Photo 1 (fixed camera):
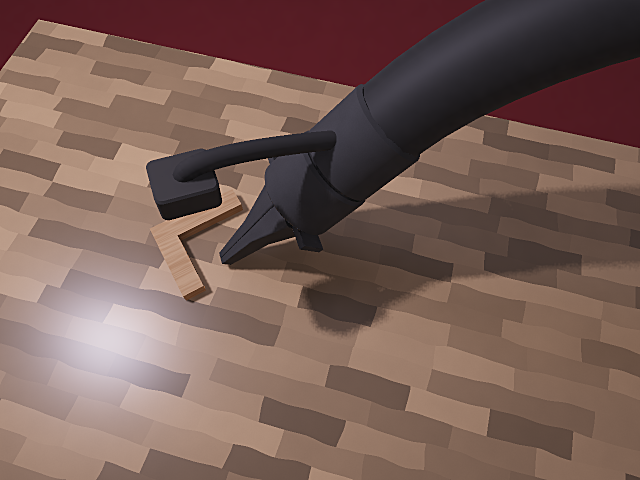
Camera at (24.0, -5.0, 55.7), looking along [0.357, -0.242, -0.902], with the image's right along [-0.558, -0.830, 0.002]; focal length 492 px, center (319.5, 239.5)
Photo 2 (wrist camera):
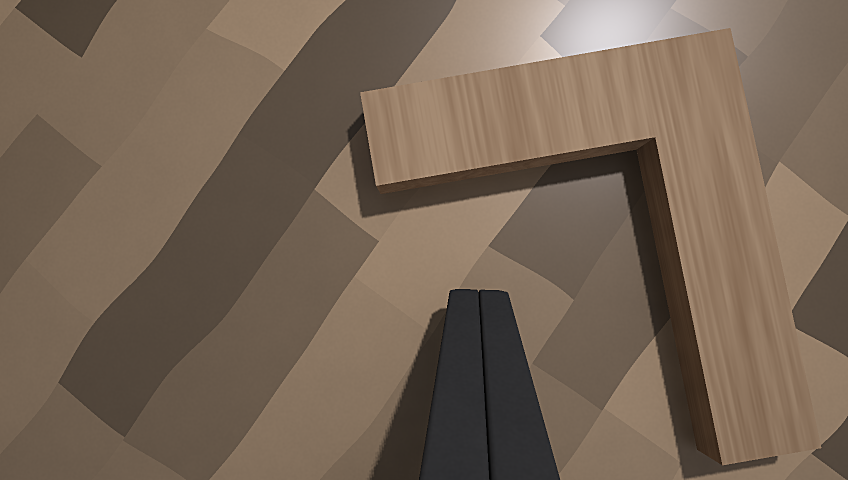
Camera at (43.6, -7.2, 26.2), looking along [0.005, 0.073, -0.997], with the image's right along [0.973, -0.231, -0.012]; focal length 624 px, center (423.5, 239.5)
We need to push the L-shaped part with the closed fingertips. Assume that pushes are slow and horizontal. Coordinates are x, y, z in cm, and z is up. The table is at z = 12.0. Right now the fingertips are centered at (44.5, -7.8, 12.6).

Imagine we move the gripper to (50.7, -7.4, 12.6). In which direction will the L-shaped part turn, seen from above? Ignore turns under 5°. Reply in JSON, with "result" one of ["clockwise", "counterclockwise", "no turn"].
{"result": "counterclockwise"}

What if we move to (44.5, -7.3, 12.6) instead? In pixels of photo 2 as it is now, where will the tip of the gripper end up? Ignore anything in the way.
(471, 281)
